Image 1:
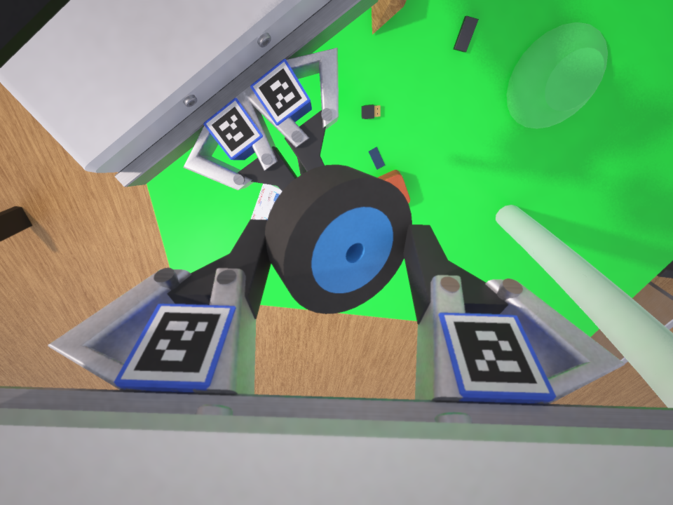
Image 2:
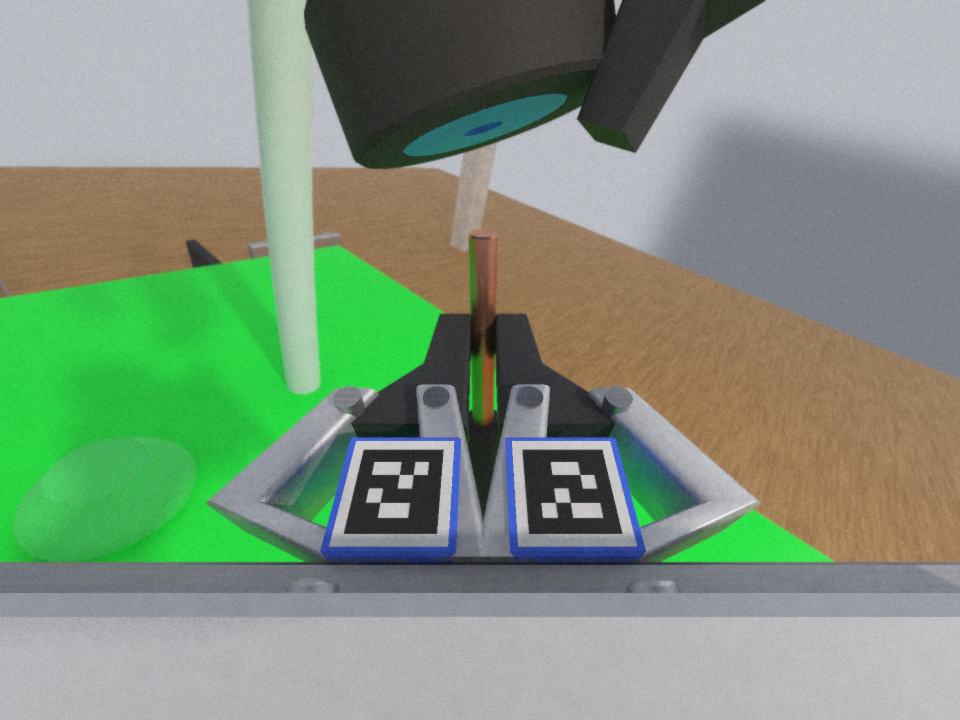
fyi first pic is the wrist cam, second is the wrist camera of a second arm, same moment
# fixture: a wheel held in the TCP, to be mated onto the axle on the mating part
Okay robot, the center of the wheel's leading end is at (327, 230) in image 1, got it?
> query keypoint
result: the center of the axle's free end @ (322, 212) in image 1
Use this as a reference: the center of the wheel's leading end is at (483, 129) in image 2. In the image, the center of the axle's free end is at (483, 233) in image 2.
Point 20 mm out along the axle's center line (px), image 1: (329, 233)
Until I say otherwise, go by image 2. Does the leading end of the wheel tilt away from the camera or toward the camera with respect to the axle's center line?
Toward
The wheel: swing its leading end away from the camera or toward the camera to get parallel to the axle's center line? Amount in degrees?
Away, 13°
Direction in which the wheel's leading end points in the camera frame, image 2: [0.27, 0.89, 0.37]
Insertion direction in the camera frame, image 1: [-0.17, -0.48, 0.86]
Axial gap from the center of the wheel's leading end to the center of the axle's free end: 17.3 mm
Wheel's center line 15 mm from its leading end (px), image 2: (456, 19)
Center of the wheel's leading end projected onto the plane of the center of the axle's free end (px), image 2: (483, 233)
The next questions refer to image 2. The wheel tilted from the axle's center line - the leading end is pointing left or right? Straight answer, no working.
Right
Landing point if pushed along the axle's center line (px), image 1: (322, 212)
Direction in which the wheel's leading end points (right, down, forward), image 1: [-0.50, -0.45, 0.74]
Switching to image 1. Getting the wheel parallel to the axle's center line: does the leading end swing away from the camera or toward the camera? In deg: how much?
Away, 8°
